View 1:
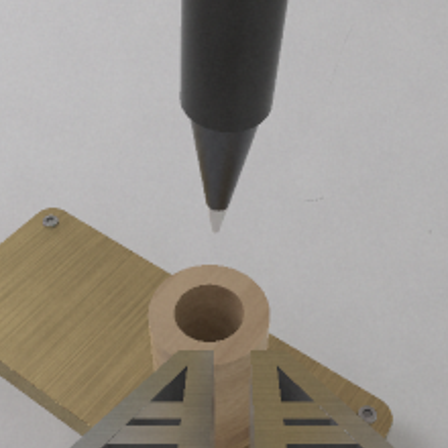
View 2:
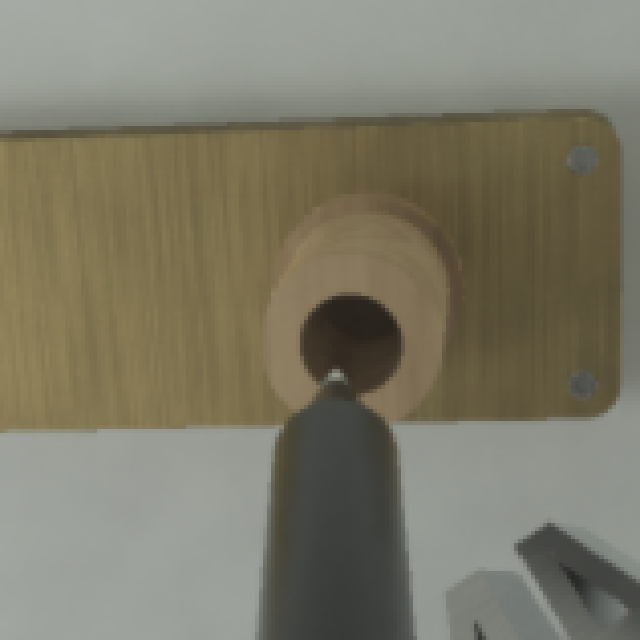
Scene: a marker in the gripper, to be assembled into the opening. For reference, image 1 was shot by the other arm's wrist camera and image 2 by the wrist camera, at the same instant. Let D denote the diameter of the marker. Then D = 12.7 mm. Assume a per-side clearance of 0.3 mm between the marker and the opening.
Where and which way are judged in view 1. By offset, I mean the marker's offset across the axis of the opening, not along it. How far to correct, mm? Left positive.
1.1 mm

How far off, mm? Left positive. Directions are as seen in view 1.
-1.1 mm

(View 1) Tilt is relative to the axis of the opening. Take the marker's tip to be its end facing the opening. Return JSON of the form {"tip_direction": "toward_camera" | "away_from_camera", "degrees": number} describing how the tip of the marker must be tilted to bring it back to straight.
{"tip_direction": "toward_camera", "degrees": 4}

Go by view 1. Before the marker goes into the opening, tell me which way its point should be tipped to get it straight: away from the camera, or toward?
Toward

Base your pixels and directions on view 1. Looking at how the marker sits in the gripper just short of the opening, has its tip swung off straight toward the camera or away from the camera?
Its tip has swung 4° away from the camera.

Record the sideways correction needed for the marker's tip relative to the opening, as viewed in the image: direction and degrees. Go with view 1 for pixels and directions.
Right, 3°

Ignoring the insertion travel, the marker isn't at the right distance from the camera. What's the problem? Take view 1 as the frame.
It's too far from the camera.

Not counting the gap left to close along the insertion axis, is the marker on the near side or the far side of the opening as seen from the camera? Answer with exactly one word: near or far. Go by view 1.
far

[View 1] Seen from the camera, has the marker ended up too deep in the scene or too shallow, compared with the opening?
Too deep
